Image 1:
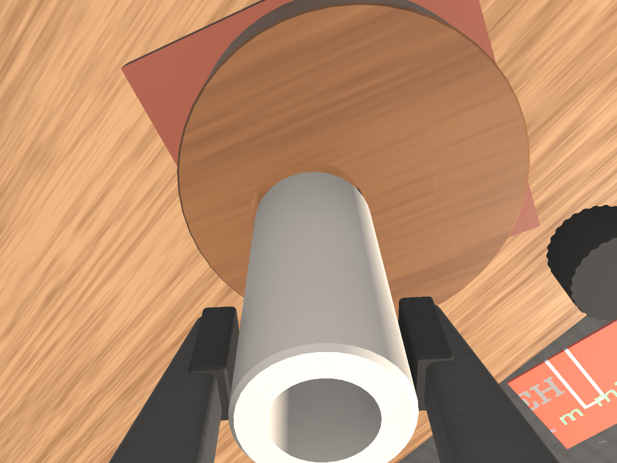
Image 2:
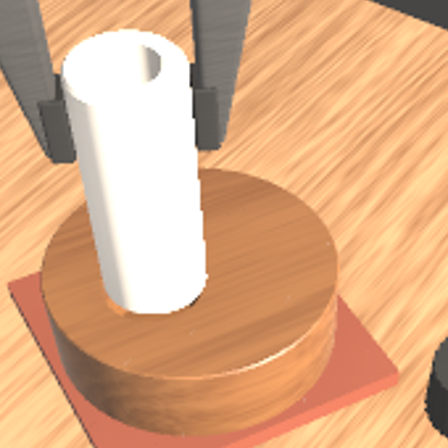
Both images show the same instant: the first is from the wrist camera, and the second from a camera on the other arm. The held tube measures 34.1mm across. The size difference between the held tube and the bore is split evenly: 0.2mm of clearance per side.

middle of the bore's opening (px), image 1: [308, 215]
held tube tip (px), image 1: [313, 226]
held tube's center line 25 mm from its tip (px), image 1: [315, 272]
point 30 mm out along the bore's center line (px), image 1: [310, 269]
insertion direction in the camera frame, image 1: [-0.02, -0.47, 0.88]
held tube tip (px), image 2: [154, 276]
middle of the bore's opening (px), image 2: [152, 284]
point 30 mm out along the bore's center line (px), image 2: [141, 212]
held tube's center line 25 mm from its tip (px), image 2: [146, 216]
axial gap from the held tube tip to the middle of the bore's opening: 4.4 mm
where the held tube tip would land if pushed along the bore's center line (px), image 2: [156, 286]
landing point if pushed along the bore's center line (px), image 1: [312, 219]
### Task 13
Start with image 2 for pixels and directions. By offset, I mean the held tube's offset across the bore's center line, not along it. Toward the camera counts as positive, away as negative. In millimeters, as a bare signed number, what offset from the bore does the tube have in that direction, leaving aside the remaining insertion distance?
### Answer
1.3
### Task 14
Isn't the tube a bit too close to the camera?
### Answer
Yes
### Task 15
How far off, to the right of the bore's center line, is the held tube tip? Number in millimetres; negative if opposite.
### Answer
1.2
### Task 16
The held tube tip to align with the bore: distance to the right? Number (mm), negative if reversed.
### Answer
-1.2
